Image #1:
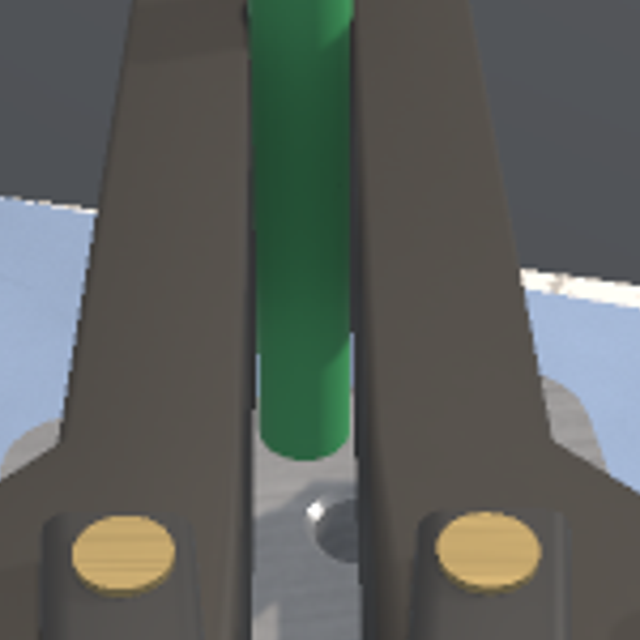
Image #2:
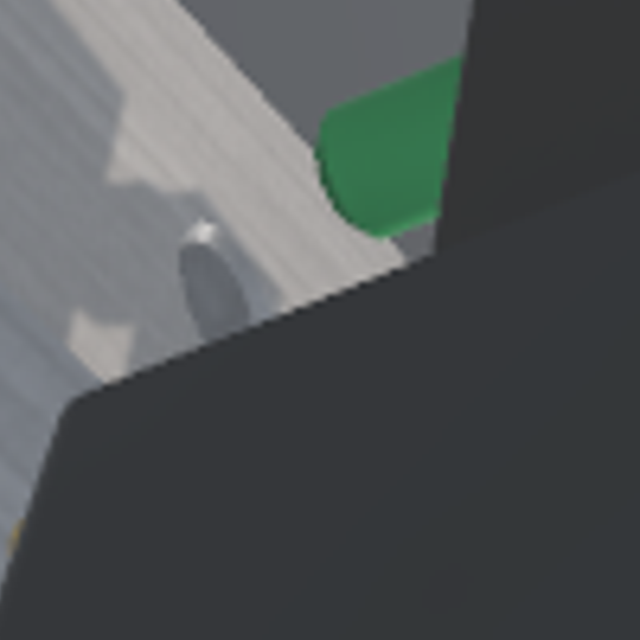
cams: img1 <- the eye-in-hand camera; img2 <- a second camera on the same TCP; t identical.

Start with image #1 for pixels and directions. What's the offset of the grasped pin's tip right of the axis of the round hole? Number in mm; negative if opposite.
-3.9
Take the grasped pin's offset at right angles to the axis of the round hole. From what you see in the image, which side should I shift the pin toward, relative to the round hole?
The right
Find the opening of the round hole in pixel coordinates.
(359, 524)
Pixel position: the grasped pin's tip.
(304, 438)
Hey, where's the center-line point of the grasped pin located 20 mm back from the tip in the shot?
(302, 210)
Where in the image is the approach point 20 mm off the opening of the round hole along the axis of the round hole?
(361, 309)
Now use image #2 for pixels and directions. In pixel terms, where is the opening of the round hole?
(228, 303)
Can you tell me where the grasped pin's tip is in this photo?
(341, 179)
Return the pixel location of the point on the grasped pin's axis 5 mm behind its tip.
(439, 139)
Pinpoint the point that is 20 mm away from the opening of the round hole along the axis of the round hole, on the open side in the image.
(616, 147)
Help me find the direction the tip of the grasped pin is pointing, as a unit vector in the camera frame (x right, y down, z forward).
[-0.89, 0.36, 0.28]
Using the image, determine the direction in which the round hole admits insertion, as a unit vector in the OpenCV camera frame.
[-0.89, 0.36, 0.28]
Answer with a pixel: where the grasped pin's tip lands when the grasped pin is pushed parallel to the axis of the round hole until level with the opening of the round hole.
(181, 245)
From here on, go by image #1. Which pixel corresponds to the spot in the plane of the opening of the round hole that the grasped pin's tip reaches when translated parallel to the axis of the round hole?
(305, 525)
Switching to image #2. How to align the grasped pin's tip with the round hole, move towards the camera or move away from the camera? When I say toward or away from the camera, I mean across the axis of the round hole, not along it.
away
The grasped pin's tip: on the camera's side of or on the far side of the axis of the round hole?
camera's side
